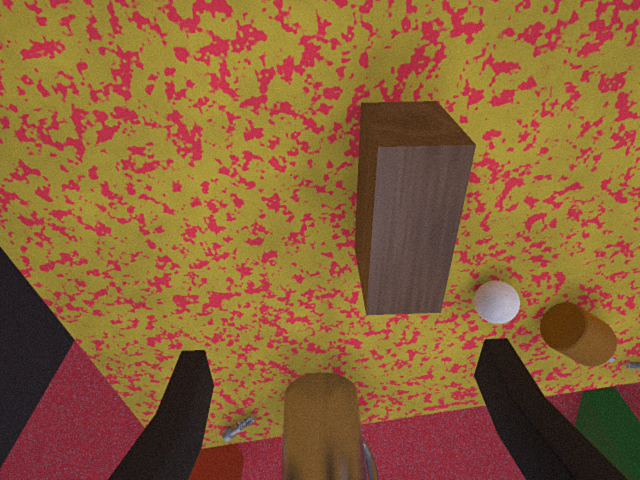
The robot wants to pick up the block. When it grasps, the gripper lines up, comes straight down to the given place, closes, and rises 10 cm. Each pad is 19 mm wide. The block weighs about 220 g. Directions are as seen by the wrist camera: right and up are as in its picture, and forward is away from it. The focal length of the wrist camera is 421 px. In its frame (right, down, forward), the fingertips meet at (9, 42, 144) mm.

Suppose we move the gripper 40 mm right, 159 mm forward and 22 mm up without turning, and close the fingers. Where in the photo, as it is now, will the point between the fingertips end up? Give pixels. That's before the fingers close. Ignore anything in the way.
(387, 267)

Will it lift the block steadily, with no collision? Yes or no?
Yes

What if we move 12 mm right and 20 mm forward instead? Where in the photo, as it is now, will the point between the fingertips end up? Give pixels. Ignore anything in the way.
(373, 348)

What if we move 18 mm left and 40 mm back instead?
(283, 411)

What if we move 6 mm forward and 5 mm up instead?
(345, 344)

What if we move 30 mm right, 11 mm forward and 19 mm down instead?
(425, 408)

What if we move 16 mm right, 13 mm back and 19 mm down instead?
(398, 437)

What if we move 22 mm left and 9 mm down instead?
(281, 389)
